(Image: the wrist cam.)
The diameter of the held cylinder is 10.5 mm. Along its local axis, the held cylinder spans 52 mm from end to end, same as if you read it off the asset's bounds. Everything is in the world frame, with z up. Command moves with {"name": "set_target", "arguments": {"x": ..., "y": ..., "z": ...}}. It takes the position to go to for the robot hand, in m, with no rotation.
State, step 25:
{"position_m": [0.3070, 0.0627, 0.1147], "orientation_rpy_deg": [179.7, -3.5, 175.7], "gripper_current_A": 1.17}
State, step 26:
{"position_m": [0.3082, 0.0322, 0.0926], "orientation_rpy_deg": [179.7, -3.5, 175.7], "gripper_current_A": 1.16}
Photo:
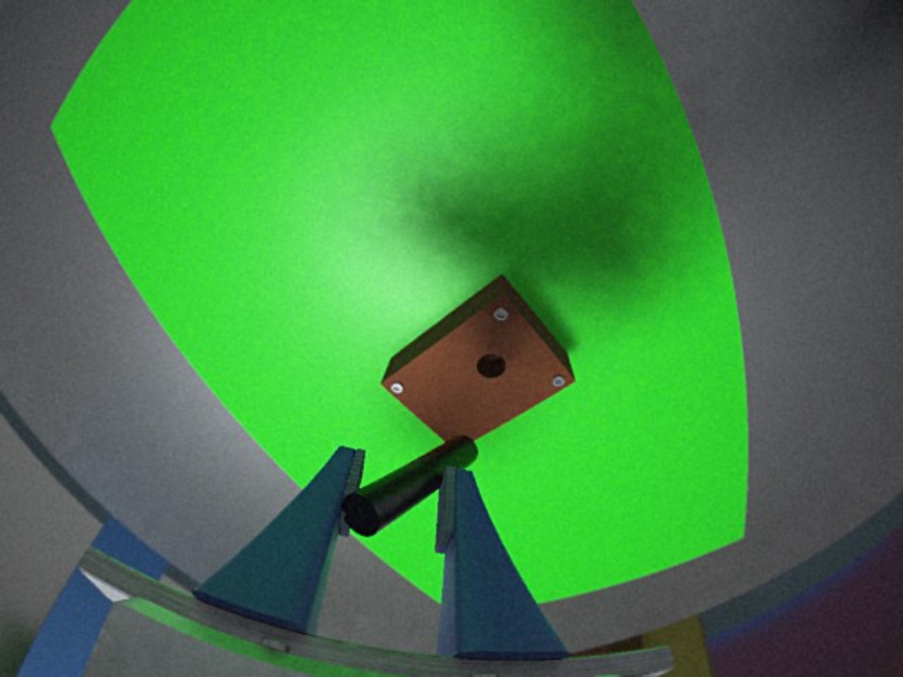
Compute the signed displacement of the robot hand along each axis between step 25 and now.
[0.0012, -0.0305, -0.0221]
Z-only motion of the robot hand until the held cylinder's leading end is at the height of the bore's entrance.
{"name": "set_target", "arguments": {"x": 0.3082, "y": 0.0322, "z": 0.0495}}
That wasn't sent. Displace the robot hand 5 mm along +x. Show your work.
Now at [0.3082, 0.0322, 0.0926]
Move by [0.0050, 0.0000, 0.0000]
x: 0.3082 + 0.0050 = 0.3132
y: 0.0322 + 0.0000 = 0.0322
z: 0.0926 + 0.0000 = 0.0926
Answer: {"name": "set_target", "arguments": {"x": 0.3132, "y": 0.0322, "z": 0.0926}}
